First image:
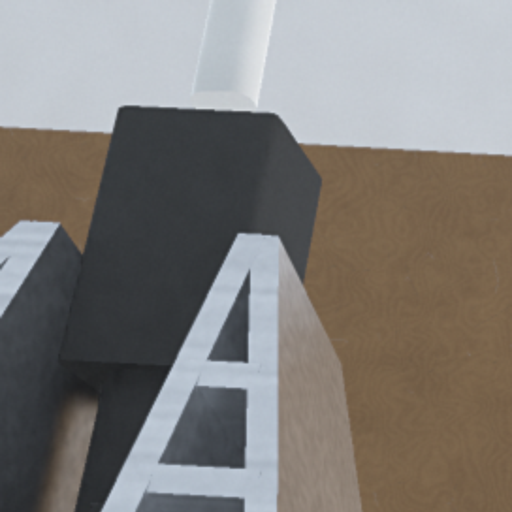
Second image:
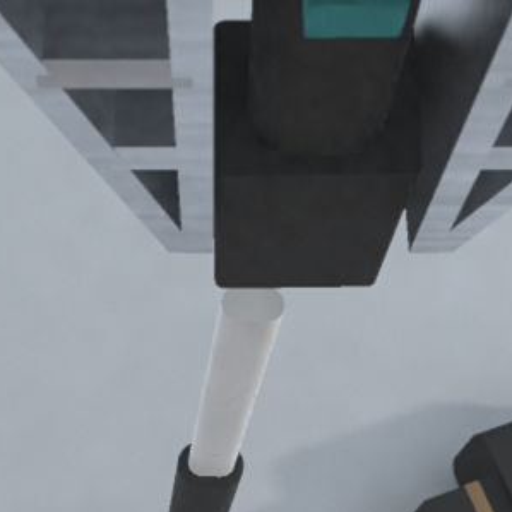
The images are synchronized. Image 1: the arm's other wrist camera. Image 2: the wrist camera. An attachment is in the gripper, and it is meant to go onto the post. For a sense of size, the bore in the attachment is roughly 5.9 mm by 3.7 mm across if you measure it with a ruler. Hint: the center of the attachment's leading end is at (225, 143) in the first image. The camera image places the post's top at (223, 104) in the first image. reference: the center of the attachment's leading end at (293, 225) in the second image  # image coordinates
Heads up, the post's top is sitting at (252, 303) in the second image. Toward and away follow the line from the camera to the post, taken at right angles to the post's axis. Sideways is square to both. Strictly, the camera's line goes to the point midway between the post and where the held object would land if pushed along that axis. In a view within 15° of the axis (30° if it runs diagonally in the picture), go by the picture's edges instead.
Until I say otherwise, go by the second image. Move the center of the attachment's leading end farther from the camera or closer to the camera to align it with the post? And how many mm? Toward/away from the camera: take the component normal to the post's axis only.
4 mm closer

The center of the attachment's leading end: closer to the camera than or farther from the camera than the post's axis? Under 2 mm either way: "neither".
Farther

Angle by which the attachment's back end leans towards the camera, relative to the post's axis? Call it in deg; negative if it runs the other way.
9

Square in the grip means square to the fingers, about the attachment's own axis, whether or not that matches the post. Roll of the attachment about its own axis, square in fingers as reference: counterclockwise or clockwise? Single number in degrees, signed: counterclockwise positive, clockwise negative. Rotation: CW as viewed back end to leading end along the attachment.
1

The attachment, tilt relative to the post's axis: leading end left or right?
Right

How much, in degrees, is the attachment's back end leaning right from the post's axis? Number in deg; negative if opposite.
-3
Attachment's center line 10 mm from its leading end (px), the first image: (202, 252)
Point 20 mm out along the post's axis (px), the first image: (185, 300)
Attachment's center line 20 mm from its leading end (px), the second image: (313, 108)
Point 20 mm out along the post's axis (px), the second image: (285, 177)
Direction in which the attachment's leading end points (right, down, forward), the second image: [0.00, 0.23, 0.97]
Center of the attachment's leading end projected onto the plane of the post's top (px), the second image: (281, 266)
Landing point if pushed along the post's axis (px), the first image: (238, 75)

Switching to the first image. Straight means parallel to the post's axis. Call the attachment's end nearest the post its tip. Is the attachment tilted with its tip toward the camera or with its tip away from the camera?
It's tilted 9° with its tip toward the camera.

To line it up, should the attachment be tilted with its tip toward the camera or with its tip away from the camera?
Tilt it 9° with its tip away from the camera.

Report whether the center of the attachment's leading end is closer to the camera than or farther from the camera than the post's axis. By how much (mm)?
4 mm closer

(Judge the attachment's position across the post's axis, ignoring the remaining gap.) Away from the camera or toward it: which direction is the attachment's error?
Toward the camera.
